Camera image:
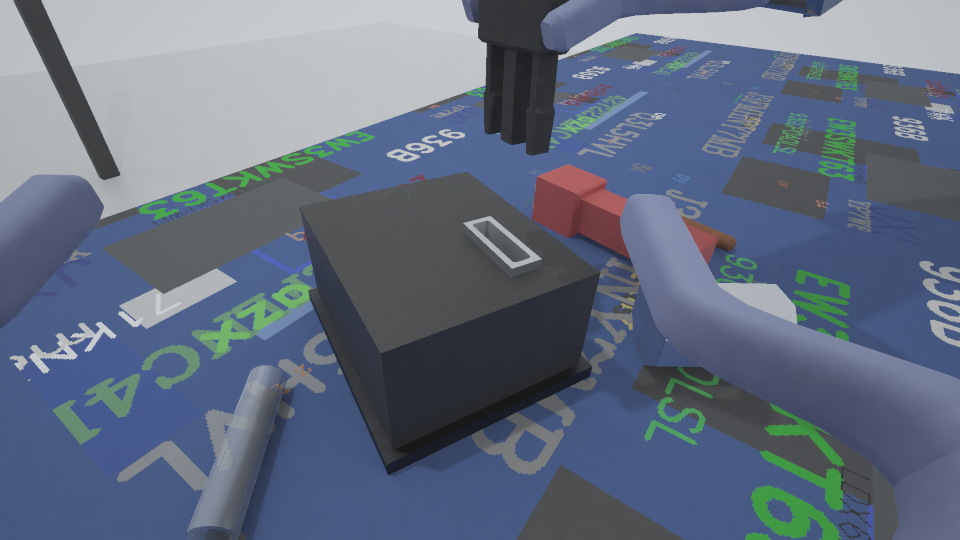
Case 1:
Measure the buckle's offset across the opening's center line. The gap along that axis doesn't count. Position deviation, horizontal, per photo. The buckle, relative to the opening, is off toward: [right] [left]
Right
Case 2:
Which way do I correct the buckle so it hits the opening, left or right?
left
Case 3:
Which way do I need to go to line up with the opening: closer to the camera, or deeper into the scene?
Deeper into the scene.
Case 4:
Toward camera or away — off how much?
3.9 mm toward the camera.
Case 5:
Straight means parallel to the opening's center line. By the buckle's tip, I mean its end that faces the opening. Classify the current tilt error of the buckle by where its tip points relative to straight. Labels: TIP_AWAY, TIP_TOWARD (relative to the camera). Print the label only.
TIP_TOWARD
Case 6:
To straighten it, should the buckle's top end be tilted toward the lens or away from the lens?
Toward the lens, 2.5 degrees.
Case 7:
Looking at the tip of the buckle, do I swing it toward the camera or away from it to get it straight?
Away
